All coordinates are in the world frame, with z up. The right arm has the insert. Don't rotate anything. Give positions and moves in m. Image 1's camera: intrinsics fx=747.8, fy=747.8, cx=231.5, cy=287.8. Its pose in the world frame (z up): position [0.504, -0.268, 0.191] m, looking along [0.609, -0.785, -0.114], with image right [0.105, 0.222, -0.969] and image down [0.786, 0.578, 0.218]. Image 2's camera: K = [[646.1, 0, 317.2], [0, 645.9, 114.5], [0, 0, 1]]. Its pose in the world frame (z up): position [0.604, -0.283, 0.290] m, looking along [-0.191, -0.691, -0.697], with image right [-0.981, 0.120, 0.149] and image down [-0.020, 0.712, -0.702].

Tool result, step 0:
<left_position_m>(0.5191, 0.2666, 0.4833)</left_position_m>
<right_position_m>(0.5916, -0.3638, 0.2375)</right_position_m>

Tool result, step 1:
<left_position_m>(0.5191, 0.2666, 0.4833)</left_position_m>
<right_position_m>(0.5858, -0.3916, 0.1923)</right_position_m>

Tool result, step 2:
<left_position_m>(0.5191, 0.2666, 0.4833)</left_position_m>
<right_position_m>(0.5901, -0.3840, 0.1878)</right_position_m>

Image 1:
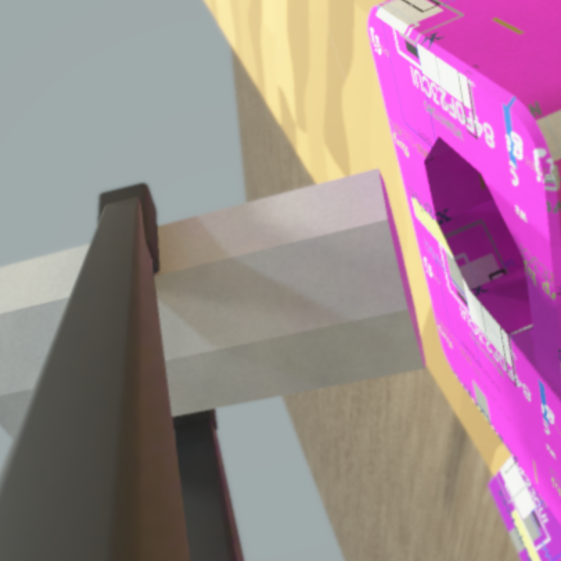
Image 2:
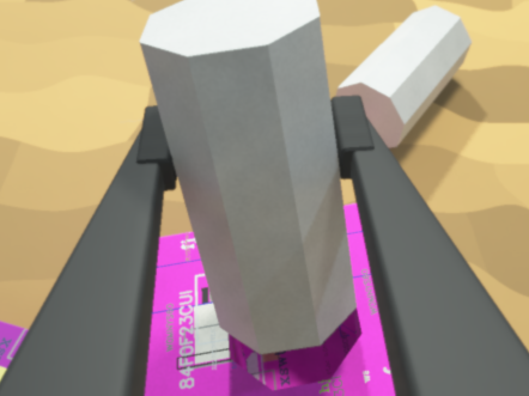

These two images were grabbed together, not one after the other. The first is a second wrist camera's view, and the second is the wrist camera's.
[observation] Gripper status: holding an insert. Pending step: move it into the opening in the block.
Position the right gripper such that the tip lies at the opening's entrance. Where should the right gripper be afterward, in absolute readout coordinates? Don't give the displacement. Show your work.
Now at (0.5901, -0.3840, 0.1878)
Move by (-0.0029, -0.0001, -0.0124)
x: 0.5901 - 0.0029 = 0.5872
y: -0.3840 - 0.0001 = -0.3841
z: 0.1878 - 0.0124 = 0.1754
So: (0.5872, -0.3841, 0.1754)

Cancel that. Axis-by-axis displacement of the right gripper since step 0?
(-0.0015, -0.0202, -0.0497)

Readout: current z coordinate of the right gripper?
0.1878
